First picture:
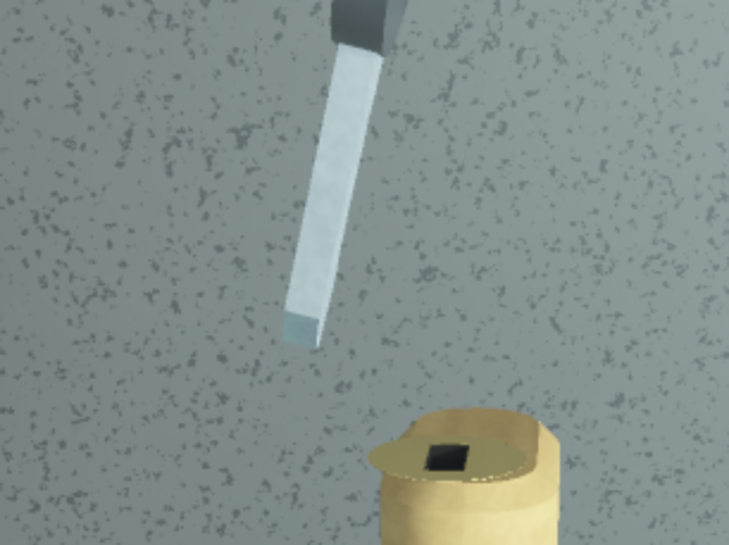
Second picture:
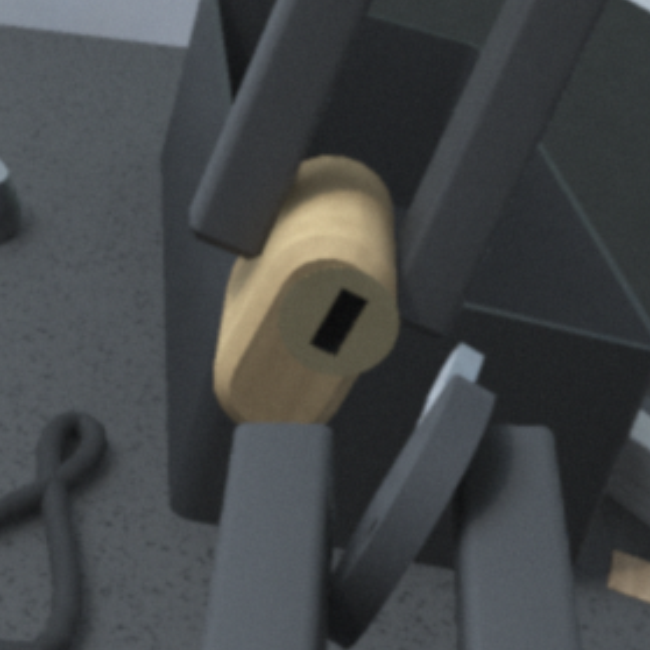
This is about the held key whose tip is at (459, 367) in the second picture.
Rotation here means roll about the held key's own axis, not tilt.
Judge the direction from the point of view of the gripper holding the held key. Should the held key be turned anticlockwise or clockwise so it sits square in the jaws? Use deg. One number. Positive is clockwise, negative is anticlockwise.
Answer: -28

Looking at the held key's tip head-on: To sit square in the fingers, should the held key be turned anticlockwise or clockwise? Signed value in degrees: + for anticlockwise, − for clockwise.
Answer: -28
